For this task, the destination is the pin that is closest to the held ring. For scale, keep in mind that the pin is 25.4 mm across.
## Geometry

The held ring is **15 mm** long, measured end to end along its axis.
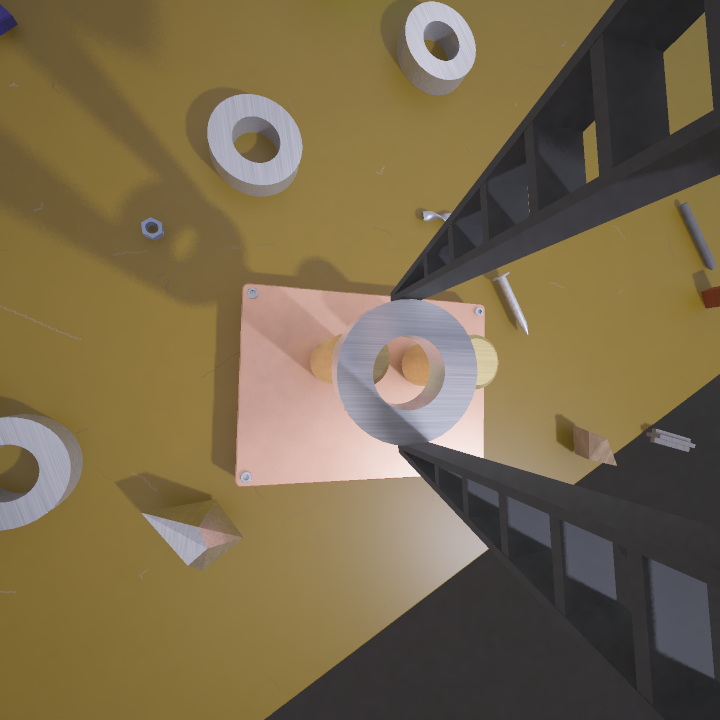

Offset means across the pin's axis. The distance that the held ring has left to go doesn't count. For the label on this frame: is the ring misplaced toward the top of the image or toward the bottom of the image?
Bottom
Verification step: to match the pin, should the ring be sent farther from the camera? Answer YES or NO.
NO
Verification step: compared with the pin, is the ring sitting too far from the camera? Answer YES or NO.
YES
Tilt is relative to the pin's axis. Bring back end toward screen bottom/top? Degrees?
Toward screen top, 4°
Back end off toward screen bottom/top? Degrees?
Toward screen bottom, 4°
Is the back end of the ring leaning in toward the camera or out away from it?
toward
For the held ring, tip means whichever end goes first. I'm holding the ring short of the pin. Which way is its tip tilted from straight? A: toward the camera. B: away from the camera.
B
